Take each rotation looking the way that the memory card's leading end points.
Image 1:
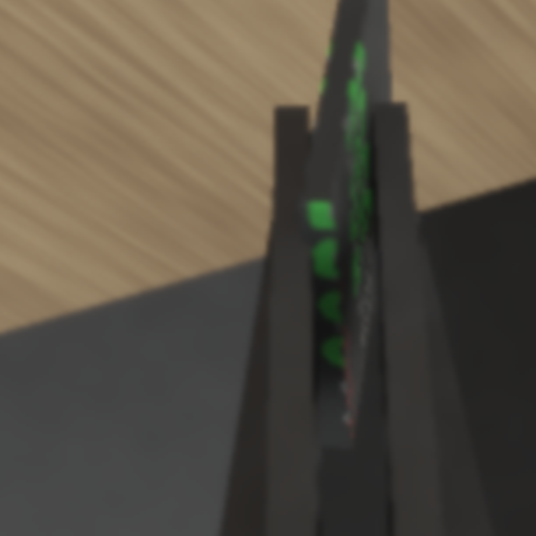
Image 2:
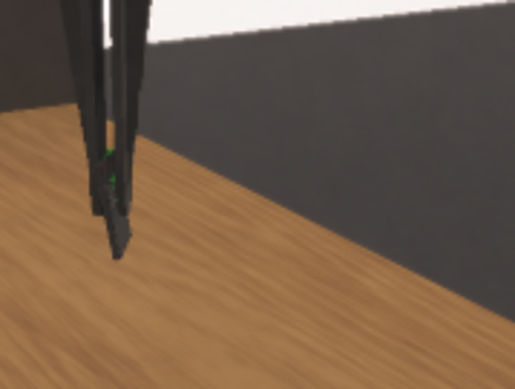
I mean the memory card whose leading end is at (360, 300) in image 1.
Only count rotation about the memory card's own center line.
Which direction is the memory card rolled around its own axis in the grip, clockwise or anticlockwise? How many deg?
10.1° clockwise

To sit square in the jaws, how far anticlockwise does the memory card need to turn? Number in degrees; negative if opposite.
10.1
